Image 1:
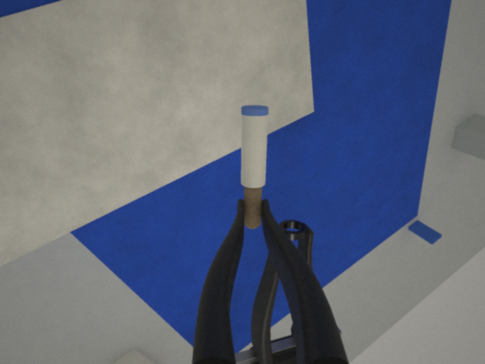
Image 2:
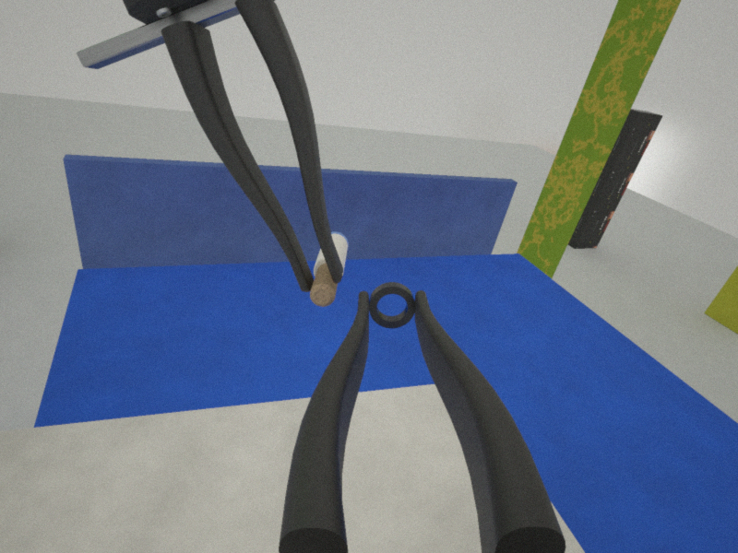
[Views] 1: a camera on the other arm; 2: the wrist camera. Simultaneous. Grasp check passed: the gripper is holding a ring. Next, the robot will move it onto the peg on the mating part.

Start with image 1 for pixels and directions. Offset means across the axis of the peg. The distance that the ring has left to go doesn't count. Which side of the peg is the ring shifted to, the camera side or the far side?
The far side, 13.5 mm.

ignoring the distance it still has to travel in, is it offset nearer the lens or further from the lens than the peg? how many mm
further from the lens, 13.5 mm
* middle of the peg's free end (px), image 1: (252, 225)
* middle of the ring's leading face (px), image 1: (292, 226)
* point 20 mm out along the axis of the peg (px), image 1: (251, 250)
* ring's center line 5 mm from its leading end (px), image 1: (292, 232)
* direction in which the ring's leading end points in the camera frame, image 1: [0.01, -0.93, -0.37]
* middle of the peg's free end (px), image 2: (322, 297)
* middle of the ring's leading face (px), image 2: (391, 302)
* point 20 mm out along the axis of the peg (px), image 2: (317, 317)
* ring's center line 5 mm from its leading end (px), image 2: (392, 307)
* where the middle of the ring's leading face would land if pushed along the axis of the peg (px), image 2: (391, 297)
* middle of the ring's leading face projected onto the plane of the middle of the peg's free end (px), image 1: (293, 219)
